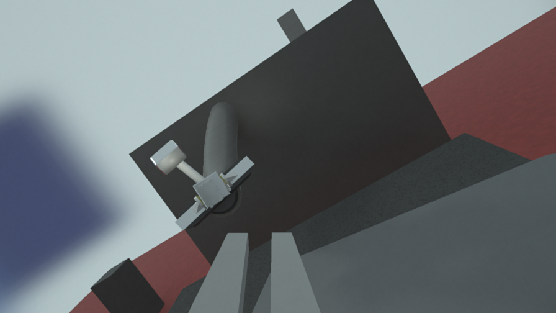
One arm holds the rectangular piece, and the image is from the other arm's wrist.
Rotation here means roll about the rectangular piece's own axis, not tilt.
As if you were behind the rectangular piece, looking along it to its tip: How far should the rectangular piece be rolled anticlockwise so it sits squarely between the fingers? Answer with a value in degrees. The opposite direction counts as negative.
-10.5
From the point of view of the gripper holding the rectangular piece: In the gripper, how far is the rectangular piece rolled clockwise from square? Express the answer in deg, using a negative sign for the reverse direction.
-10.5
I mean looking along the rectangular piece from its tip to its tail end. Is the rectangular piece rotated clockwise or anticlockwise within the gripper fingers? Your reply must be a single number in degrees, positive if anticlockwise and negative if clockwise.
-10.5
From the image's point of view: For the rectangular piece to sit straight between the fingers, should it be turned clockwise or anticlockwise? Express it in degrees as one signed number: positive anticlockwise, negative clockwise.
10.5
